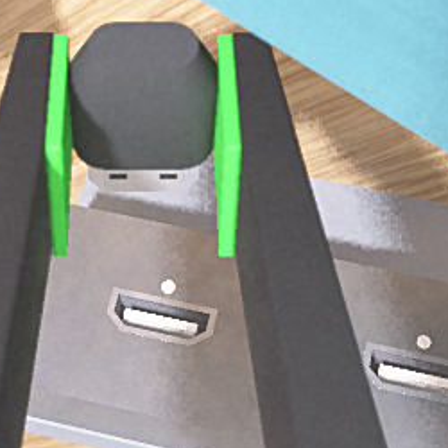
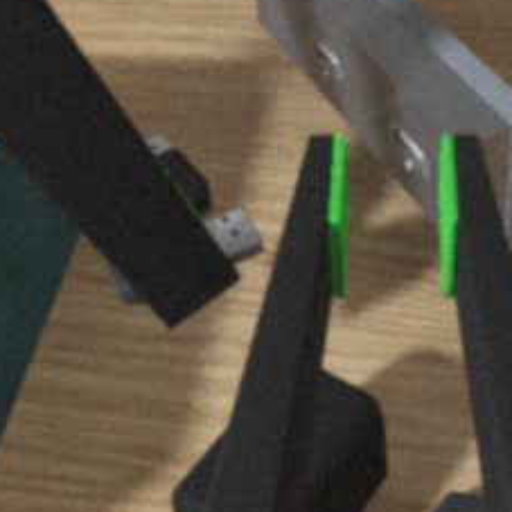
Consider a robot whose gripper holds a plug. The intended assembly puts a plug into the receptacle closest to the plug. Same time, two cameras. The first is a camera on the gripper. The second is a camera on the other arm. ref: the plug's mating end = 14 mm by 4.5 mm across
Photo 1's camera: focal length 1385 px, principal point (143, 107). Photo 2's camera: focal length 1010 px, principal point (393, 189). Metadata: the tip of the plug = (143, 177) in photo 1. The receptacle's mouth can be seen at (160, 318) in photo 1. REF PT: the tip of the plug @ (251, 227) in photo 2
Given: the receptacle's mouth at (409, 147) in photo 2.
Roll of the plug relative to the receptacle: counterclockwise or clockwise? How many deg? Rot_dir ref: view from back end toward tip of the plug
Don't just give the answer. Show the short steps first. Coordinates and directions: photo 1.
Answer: Across its tip, its midline runs from (88, 177) to (198, 177)
Matched to the receptacle, that would run from (90, 165) to (197, 189)
So it's rolled about 14° counterclockwise
Final answer: counterclockwise, 14 degrees

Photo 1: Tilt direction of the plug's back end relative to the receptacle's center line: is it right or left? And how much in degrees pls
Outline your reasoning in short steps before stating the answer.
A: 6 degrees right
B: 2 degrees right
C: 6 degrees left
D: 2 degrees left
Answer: Tip at (143, 177)
20 mm back along its center line: (143, 91)
If it were straight, that would be at (136, 90)
The difference has a component of 6.6 px right
At about 8.71 px/mm, that's 6.6 / 8.71 = 0.8 mm
Its back end leans asin(0.8 / 20) = 2° that way, so its tip points left
Final answer: B

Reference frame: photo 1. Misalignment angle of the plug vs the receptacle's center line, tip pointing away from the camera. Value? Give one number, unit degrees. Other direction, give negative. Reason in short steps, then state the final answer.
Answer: If it were straight, the plug would be seen about 30° from end-on
It's seen about 29° from end-on
Its back end leans 30 - 29 = 1° closer to the camera, so its tip points farther from the camera
Final answer: 1

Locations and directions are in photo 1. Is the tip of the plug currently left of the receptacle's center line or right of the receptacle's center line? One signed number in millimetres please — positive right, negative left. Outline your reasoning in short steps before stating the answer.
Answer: Tip at (143, 177), receptacle at (160, 318)
Gap along the axis ≈ 39.4 mm
Pushed straight in, it lands at (153, 307)
Its miss has a component of 6.2 px left
Scale that way ≈ 6.64 px/mm
Offset = 6.2 / 6.64 = 0.9 mm
Final answer: -0.9

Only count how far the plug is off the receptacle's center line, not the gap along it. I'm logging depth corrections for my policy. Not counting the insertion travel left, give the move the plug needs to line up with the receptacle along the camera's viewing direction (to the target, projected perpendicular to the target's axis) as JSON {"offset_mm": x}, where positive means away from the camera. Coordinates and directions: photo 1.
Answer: {"offset_mm": -1.9}
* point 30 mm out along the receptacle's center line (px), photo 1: (153, 224)
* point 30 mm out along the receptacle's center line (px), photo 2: (288, 200)
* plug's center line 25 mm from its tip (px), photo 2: (136, 274)
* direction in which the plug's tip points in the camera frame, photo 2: [0.88, -0.36, 0.32]
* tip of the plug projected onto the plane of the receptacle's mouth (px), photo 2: (412, 156)
